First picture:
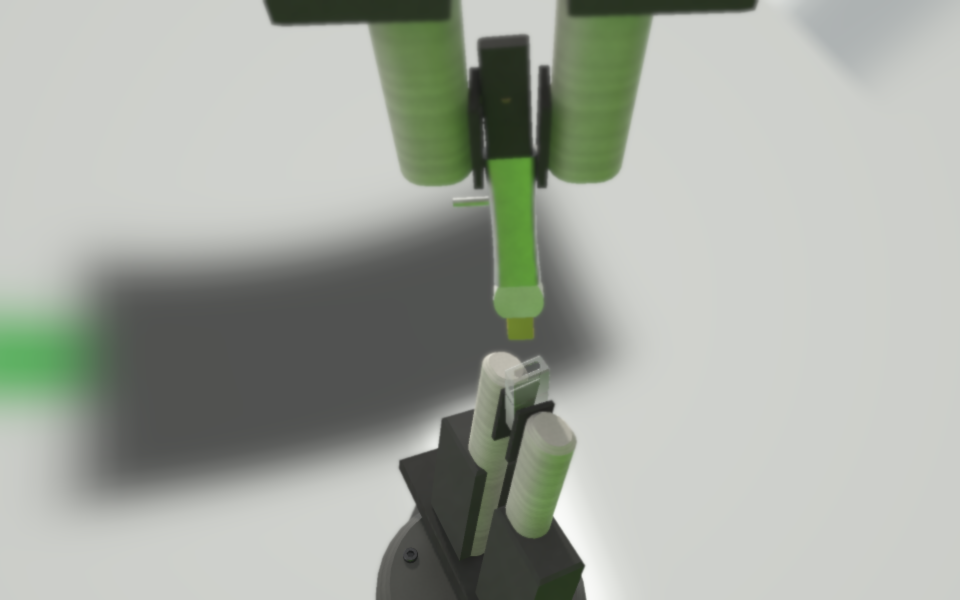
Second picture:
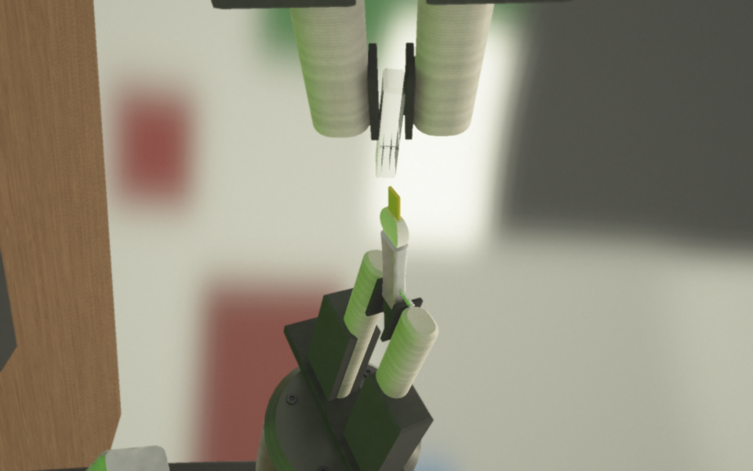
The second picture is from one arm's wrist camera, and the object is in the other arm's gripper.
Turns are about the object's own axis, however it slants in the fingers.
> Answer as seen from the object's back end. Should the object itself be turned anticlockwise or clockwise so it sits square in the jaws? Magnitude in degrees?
0°
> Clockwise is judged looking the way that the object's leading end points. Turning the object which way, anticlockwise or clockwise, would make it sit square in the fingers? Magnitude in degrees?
0°
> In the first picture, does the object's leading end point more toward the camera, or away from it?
away
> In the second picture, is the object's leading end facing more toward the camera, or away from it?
toward
